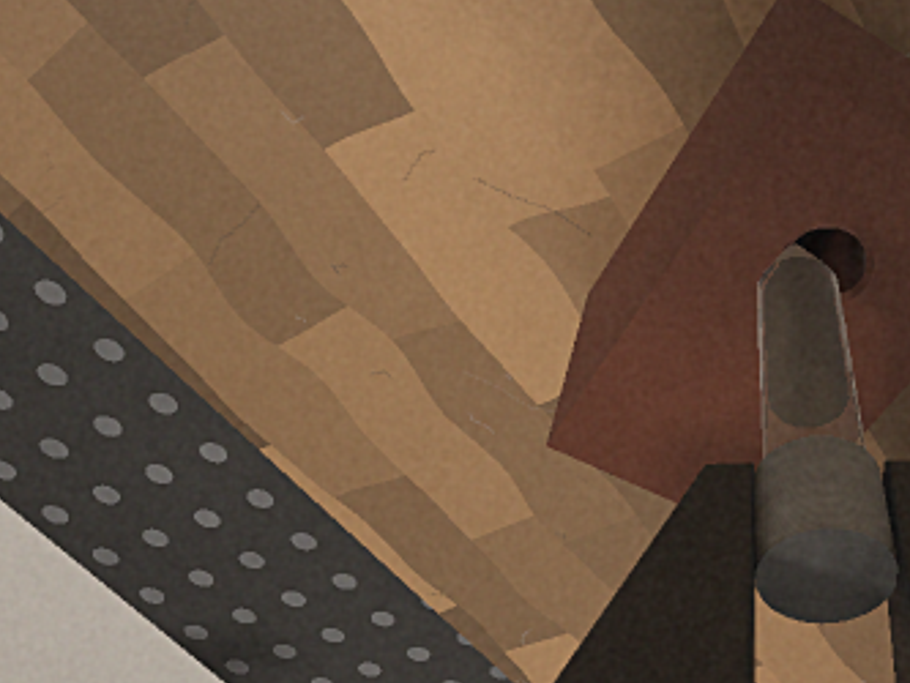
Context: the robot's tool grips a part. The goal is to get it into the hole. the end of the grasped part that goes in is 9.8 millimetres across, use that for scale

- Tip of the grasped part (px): (794, 252)
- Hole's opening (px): (826, 266)
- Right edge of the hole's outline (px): (867, 262)
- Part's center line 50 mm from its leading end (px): (825, 570)
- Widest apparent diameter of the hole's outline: 82 px
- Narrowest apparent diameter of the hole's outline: 69 px
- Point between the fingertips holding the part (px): (818, 486)
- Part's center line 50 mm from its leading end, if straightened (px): (817, 562)
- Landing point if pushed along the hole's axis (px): (792, 228)
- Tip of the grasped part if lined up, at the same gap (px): (830, 292)

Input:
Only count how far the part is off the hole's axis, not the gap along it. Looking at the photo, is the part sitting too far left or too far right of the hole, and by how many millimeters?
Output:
Too far left, 4.1 mm

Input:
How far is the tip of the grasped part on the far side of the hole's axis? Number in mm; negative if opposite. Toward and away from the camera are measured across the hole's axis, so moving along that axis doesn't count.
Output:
-6.5

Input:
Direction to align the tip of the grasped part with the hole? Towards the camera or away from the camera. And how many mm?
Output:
Away, 6.5 mm
